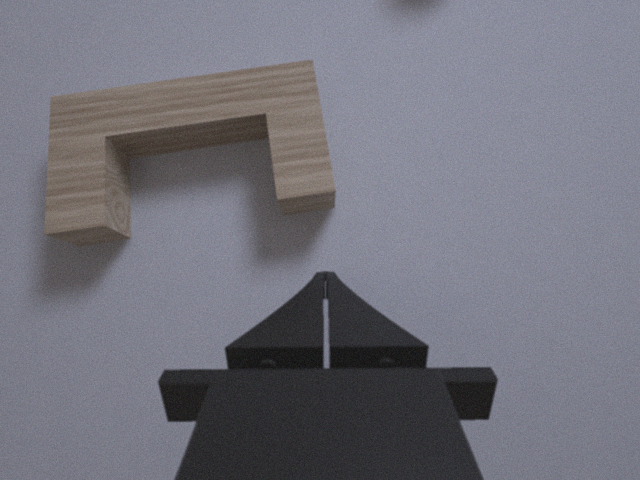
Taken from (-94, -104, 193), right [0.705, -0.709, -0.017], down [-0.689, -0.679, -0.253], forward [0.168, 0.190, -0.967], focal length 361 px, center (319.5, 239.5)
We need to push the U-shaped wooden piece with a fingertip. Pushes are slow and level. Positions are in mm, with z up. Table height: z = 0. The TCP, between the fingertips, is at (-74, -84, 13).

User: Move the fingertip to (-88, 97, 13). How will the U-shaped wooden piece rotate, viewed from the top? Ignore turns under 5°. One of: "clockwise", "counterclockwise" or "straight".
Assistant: clockwise

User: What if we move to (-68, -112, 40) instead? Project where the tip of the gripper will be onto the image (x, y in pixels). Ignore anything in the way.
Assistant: (382, 303)

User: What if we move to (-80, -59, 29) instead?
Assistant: (277, 241)
